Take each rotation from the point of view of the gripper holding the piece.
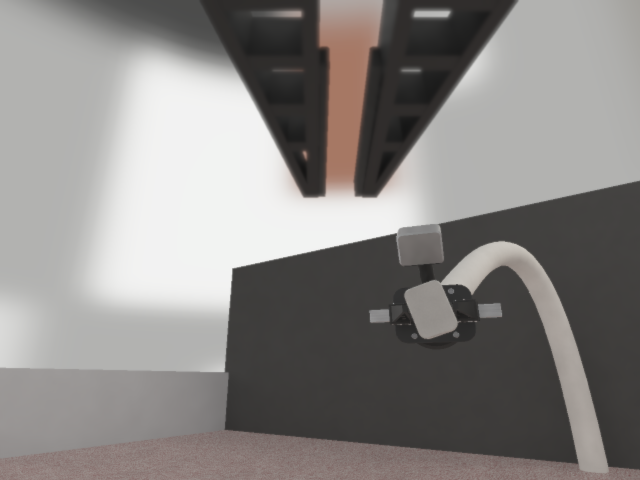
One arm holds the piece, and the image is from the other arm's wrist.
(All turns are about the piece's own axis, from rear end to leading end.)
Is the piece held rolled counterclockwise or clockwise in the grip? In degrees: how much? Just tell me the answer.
Clockwise, 17°
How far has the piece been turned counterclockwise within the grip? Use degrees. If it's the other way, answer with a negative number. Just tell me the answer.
-17
